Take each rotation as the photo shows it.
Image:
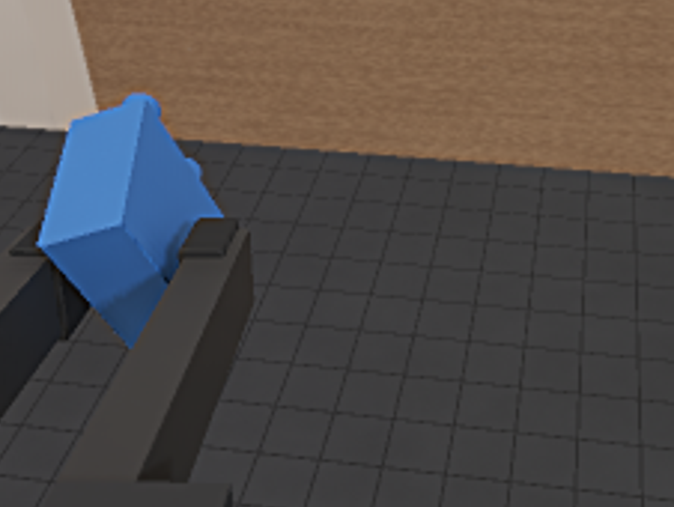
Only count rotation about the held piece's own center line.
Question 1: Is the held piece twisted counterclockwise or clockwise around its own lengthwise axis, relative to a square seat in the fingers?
counterclockwise

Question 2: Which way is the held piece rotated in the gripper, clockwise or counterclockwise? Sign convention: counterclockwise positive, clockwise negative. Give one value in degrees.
17
